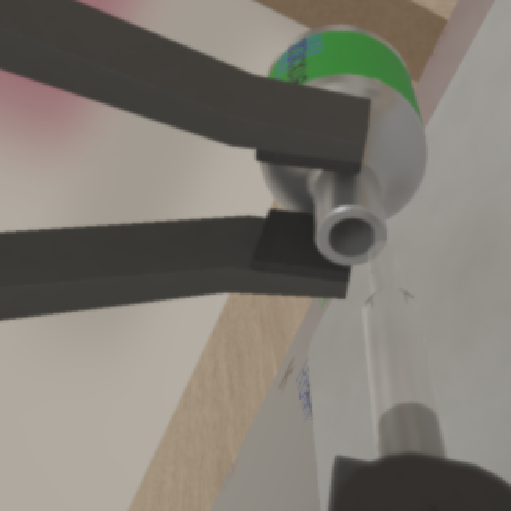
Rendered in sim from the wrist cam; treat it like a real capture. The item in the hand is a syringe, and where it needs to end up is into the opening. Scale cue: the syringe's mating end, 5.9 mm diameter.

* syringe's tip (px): (381, 253)
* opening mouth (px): (351, 237)
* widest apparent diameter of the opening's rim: 47 px
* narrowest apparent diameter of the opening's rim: 39 px
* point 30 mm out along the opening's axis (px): (361, 341)
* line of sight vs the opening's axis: 33.3°
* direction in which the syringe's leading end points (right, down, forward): [-0.10, -0.44, 0.89]
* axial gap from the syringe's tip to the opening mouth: 6 mm
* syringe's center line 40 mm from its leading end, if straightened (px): (403, 410)
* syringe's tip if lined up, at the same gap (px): (353, 256)
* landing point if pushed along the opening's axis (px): (379, 234)

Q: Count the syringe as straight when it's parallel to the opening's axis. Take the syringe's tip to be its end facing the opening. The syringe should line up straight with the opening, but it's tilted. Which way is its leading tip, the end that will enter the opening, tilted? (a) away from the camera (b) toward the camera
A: a

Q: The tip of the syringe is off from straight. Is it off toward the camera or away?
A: away

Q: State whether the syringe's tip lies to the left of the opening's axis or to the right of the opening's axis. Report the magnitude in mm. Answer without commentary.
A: right, 5 mm

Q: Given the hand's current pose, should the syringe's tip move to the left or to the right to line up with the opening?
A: left
